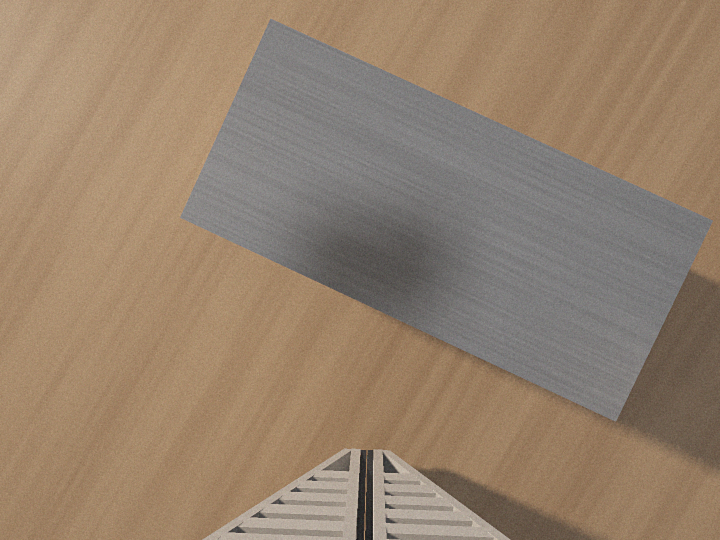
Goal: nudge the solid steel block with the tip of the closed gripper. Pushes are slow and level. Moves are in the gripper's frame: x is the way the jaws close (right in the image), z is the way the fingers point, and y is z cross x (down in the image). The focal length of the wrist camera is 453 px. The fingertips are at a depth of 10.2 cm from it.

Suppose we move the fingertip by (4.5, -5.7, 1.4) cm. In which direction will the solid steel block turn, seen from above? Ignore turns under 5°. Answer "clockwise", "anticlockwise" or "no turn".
anticlockwise

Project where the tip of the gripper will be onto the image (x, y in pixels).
(575, 215)

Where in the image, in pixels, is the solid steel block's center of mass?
(431, 226)

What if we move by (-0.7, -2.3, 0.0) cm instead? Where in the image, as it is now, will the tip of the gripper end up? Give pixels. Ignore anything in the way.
(338, 377)

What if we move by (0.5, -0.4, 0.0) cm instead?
(387, 454)
